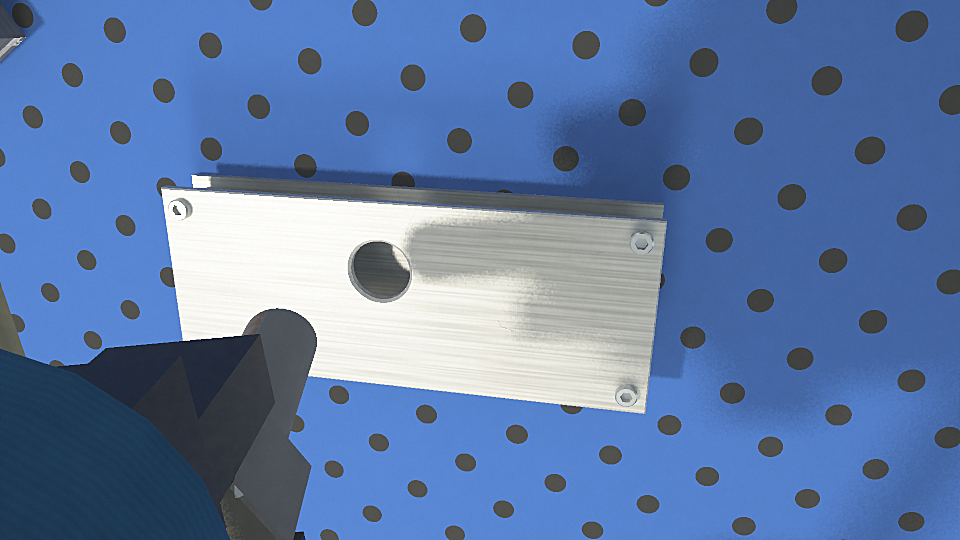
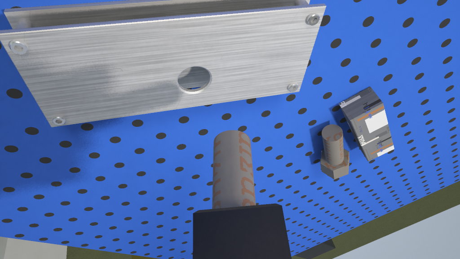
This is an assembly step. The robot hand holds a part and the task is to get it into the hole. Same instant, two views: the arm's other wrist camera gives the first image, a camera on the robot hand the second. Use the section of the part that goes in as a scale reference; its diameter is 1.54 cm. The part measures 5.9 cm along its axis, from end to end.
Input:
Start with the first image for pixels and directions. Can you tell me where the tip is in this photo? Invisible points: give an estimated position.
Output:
(280, 340)
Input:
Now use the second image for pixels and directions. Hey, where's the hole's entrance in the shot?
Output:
(194, 80)
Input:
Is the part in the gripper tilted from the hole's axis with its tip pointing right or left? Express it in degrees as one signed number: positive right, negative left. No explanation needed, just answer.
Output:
12.5
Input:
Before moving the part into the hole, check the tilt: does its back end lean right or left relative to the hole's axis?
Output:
Left
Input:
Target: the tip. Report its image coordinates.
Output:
(232, 142)
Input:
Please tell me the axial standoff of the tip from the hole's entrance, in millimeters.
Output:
41.7 mm
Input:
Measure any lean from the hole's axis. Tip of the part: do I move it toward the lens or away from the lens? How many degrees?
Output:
Toward the lens, 6.6°
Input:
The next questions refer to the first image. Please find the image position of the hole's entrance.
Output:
(379, 271)
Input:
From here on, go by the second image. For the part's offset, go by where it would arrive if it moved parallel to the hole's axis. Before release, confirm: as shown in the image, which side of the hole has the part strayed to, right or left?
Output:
Right
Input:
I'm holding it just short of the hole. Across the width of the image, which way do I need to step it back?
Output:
To the left.
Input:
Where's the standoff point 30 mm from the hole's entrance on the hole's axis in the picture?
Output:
(206, 126)
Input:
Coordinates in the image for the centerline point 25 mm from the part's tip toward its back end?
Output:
(233, 195)
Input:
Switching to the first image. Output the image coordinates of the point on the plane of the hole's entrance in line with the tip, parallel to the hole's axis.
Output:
(350, 273)
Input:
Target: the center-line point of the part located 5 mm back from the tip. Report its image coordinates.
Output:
(275, 352)
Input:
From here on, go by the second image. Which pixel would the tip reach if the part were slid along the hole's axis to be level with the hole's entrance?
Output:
(210, 76)
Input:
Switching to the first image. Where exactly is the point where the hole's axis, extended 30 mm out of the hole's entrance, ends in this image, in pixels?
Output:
(337, 316)
